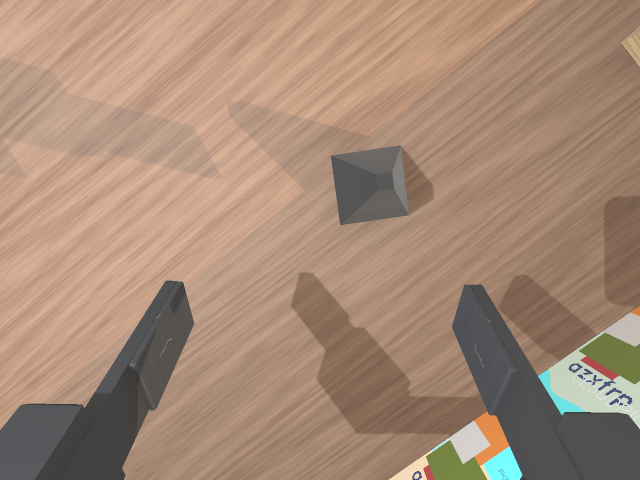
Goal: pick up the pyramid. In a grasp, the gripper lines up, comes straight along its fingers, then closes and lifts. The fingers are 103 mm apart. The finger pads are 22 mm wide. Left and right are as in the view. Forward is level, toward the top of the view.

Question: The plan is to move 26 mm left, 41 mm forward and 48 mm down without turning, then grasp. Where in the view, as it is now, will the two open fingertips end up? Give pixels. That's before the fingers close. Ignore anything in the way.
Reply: (173, 195) and (373, 197)

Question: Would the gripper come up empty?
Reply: Yes

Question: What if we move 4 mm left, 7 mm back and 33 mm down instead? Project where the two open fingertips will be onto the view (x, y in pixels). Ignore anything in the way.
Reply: (209, 295) and (422, 297)

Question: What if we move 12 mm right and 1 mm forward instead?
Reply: (220, 301) and (489, 304)

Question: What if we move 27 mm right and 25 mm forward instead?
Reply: (256, 238) and (532, 240)

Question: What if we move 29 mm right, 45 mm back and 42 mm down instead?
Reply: (280, 361) and (477, 363)
